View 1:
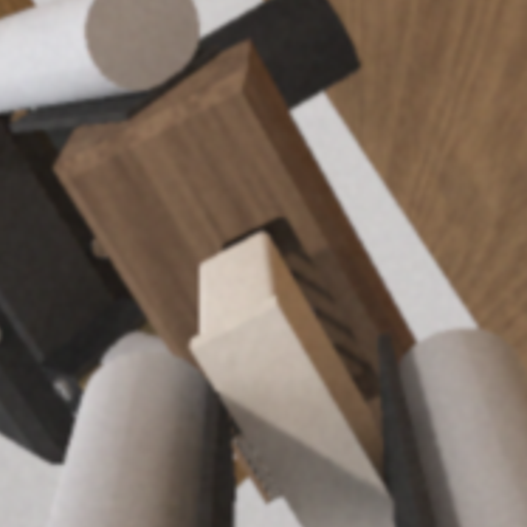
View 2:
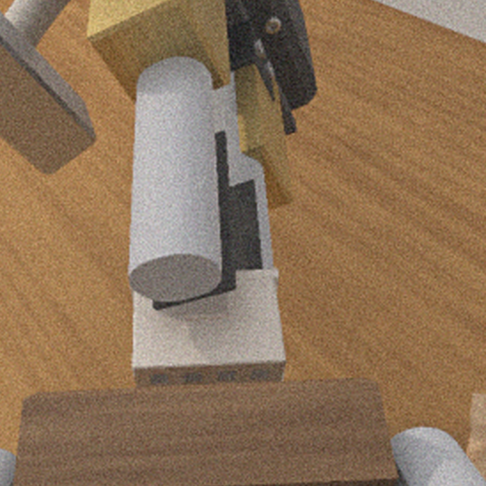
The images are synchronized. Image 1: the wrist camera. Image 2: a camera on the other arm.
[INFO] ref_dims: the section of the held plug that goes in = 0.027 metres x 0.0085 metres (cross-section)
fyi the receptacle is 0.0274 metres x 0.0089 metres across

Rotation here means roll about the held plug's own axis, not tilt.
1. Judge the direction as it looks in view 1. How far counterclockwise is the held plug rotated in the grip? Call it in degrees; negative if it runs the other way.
24
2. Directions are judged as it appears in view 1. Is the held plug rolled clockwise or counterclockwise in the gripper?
Counterclockwise
